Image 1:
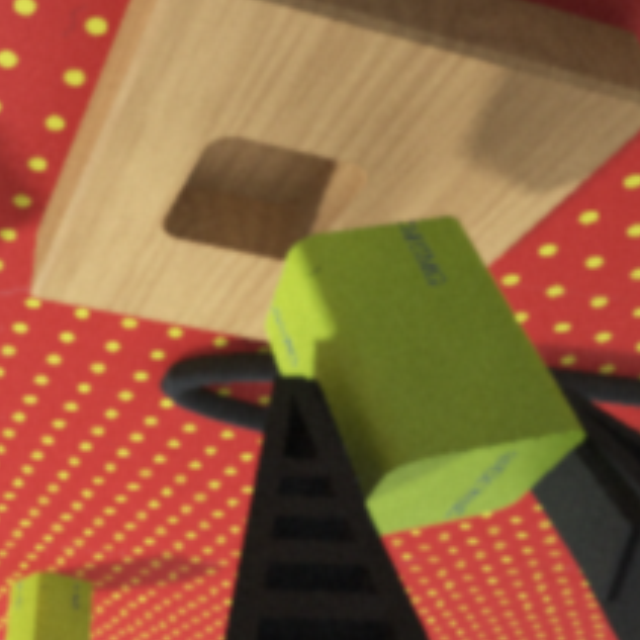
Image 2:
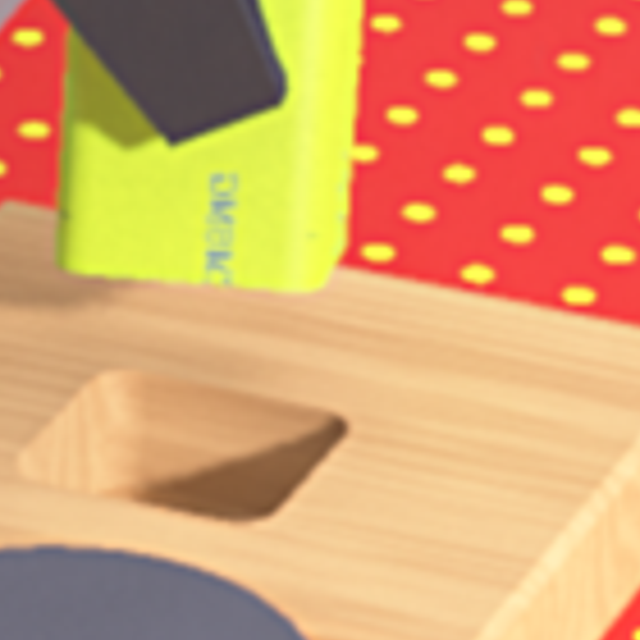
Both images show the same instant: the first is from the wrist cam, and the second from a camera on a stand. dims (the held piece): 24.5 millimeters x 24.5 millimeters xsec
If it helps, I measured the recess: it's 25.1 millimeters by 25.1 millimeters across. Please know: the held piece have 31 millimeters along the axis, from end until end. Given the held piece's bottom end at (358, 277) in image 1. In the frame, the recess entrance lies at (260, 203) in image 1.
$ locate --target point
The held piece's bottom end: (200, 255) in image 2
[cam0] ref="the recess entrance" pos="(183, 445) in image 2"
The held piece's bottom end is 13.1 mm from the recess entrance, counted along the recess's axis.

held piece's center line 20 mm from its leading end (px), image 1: (419, 407)
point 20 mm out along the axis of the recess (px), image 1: (272, 318)
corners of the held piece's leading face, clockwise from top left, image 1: (294, 236), (468, 212), (411, 311), (260, 335)
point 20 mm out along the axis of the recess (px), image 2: (192, 244)
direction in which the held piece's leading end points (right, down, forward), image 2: [-0.04, 0.96, 0.28]
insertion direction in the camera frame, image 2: [-0.01, 0.87, 0.49]
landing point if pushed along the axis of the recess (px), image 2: (194, 384)
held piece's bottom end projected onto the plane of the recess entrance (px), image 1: (344, 205)
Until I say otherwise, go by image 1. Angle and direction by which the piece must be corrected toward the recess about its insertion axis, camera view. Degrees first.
14° clockwise
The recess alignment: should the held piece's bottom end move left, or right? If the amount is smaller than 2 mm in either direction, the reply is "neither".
left
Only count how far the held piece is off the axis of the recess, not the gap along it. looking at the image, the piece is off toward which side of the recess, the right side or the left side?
the right side
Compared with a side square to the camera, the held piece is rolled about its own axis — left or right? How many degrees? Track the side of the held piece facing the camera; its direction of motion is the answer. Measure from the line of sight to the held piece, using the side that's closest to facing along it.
28° right
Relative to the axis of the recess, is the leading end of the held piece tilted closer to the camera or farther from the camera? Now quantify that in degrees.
4° closer
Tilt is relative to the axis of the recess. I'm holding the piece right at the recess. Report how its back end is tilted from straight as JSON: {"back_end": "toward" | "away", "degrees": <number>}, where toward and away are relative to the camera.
{"back_end": "away", "degrees": 4}
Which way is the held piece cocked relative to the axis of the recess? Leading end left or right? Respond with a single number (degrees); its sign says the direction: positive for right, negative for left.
-13
